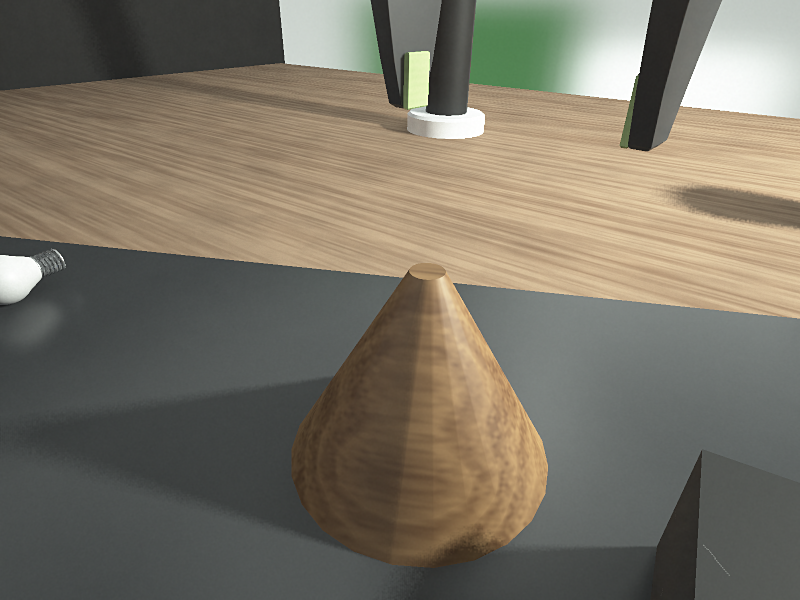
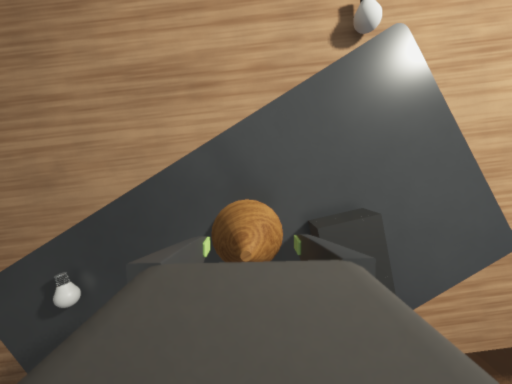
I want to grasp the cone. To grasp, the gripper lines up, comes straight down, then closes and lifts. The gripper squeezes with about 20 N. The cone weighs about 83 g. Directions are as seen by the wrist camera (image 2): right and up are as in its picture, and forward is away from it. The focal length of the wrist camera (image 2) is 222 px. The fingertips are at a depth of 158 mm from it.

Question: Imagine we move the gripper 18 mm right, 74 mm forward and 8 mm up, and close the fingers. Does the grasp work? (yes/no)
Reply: no

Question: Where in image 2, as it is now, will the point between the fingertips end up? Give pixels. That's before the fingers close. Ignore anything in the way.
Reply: (270, 218)
